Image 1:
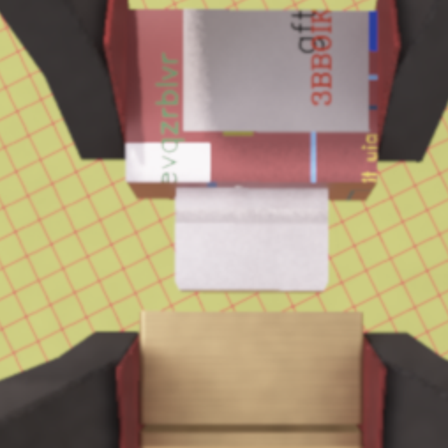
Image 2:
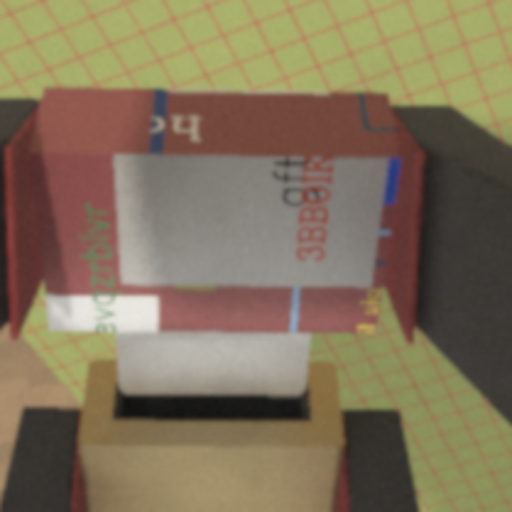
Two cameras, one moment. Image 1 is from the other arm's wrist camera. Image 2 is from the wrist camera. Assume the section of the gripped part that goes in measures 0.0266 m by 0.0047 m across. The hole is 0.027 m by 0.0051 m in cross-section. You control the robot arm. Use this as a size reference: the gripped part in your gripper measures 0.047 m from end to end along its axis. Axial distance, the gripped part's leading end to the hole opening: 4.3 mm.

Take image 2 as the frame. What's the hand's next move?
It's lined up and straight, so guide it straight in.
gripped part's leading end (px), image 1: (251, 291)
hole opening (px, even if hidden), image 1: (251, 315)
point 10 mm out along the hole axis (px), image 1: (251, 259)
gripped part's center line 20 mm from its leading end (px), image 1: (252, 179)
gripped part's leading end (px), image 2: (212, 382)
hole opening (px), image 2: (212, 401)
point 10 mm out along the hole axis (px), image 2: (213, 356)
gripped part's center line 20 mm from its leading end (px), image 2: (214, 284)
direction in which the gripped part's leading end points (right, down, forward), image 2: [-0.03, 0.79, 0.61]
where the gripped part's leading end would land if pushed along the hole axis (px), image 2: (212, 401)
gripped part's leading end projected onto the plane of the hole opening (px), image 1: (251, 315)
